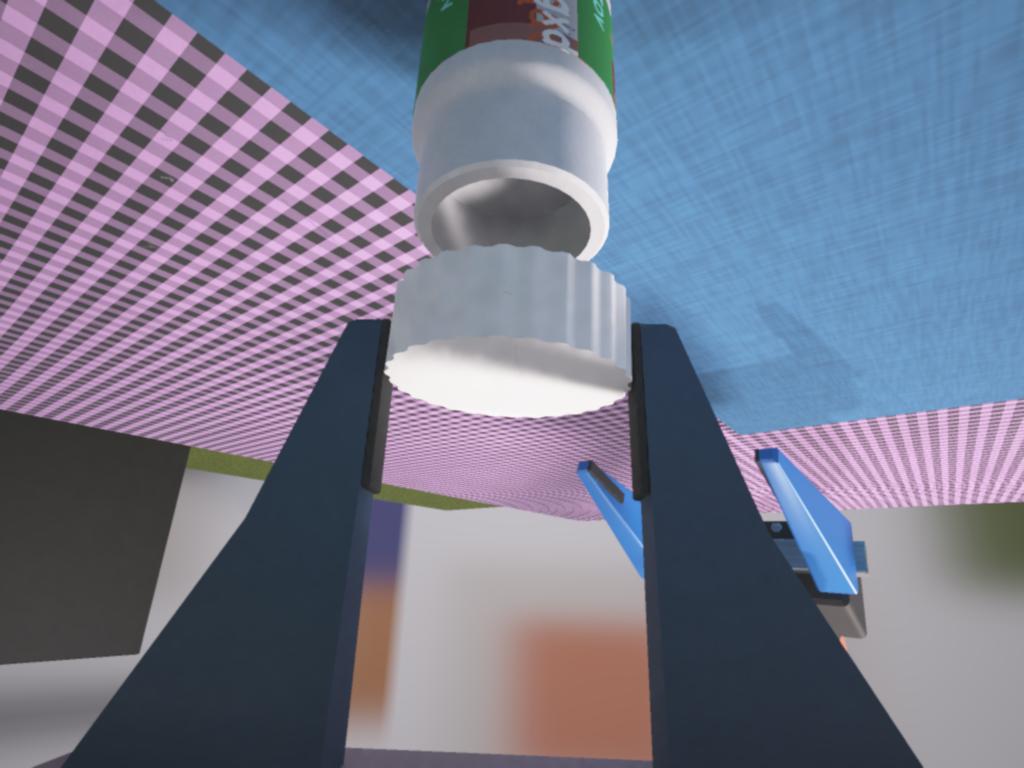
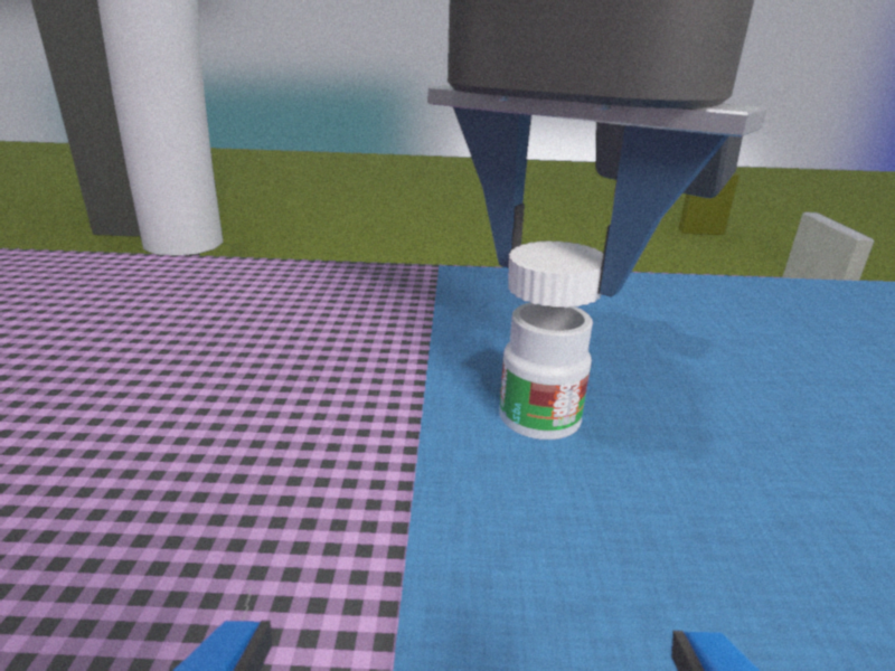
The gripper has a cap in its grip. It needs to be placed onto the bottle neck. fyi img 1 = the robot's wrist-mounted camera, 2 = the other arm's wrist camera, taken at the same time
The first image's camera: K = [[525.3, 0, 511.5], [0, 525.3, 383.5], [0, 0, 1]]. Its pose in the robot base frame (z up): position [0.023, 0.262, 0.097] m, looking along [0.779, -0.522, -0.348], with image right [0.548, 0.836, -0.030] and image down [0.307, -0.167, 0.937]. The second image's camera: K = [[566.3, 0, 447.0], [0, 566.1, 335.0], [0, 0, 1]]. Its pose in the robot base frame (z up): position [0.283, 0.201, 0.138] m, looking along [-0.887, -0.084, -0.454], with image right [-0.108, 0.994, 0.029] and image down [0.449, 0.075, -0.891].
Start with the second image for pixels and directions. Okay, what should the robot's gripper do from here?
Tilt the cap's tail end 2° right, pivoting on its leading end. Shift the cap 1.5 mm away from the camera. Then guide it straight on.
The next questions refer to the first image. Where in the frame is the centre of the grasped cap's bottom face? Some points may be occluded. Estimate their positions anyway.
(512, 310)
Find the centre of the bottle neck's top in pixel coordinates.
(511, 234)
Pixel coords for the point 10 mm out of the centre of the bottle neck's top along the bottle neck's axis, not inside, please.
(509, 289)
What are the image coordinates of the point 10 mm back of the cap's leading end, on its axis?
(508, 371)
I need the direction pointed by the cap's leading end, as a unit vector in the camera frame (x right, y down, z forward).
[0.06, -0.95, 0.32]
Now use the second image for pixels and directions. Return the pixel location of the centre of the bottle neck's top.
(552, 316)
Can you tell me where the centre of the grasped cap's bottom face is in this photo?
(555, 287)
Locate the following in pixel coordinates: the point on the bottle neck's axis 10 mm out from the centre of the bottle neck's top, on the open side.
(555, 292)
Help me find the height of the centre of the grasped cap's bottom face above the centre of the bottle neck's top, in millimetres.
12.7
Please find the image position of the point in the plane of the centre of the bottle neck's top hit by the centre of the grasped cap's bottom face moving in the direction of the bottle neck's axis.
(551, 318)
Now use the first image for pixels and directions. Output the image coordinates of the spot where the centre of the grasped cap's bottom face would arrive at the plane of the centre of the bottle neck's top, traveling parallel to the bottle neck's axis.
(514, 240)
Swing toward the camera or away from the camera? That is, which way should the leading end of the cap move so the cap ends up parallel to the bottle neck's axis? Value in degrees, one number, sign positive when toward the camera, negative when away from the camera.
-2
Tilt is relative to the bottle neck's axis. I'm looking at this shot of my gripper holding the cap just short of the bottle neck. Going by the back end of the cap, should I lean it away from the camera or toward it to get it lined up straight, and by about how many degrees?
Toward the camera, 2°
